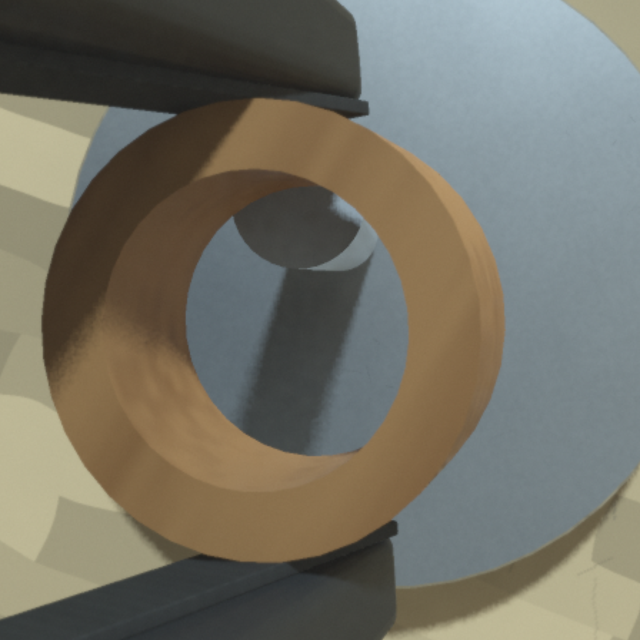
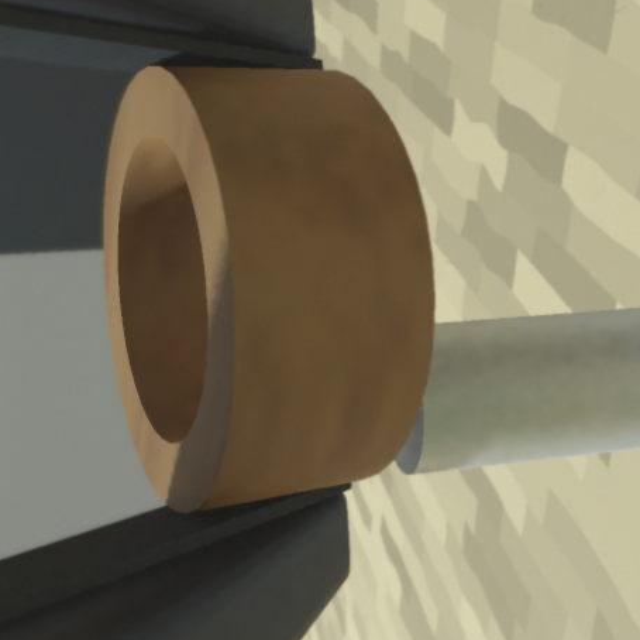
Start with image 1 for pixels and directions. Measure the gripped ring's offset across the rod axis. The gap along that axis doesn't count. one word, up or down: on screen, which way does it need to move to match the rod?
up
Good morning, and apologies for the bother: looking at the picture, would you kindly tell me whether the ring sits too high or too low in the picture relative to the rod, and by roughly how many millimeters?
Too low, by 8.9 mm
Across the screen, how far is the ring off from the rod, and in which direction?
1.4 mm to the right
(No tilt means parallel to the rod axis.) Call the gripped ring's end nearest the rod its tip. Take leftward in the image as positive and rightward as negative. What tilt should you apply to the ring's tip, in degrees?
13°
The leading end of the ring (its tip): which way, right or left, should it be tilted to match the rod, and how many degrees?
Left, 13°
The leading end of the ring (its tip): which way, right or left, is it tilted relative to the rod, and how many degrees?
Right, 13°
